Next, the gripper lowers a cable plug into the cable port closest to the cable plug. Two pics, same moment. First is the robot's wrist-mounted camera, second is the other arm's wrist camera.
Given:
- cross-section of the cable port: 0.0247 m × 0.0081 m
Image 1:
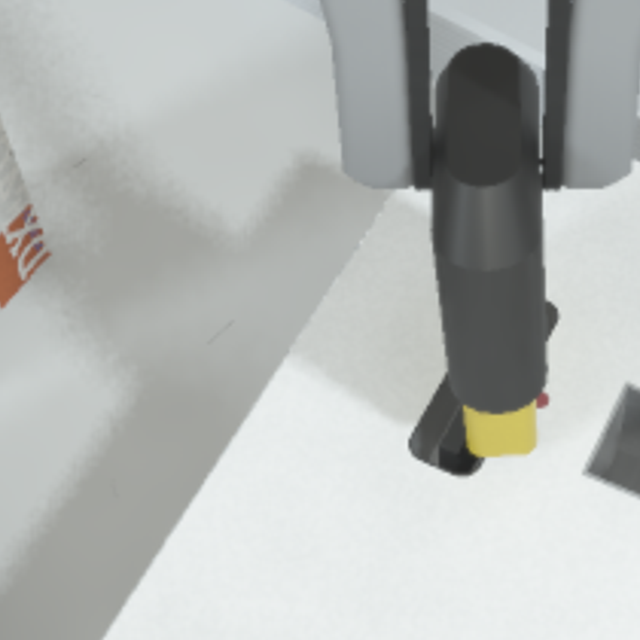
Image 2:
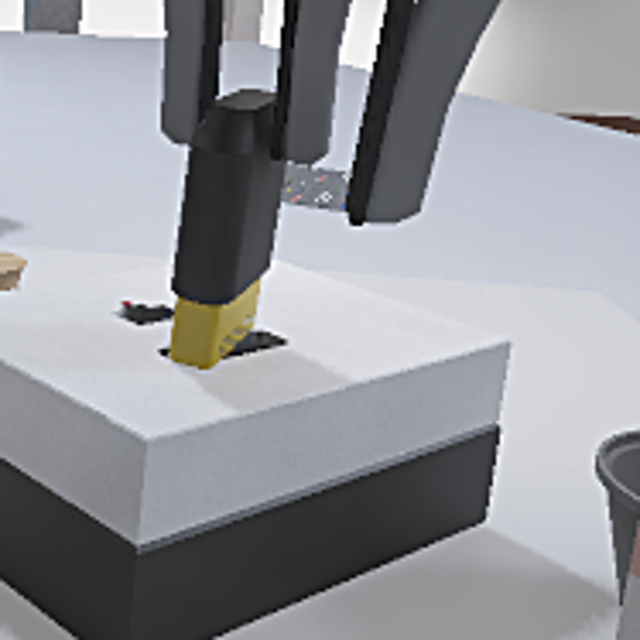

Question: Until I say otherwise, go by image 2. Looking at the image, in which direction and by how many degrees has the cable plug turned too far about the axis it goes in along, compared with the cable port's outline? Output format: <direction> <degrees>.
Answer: counterclockwise 26

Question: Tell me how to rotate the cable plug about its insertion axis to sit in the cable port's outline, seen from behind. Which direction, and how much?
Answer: Clockwise, 26 degrees

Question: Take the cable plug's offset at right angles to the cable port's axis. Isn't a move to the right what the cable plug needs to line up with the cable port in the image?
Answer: Yes

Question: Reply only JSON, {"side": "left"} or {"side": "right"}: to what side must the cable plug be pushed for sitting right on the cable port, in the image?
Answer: {"side": "right"}

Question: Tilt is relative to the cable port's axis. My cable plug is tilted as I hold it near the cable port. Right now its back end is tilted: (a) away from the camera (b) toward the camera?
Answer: b

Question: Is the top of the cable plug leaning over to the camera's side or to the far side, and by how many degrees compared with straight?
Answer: To the camera's side, 4 degrees.

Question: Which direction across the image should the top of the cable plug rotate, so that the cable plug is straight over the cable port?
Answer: Left

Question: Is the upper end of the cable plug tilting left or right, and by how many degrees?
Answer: Right, 2 degrees

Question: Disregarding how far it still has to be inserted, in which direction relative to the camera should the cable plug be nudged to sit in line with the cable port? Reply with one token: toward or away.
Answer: away

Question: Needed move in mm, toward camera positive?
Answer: -0.6 mm
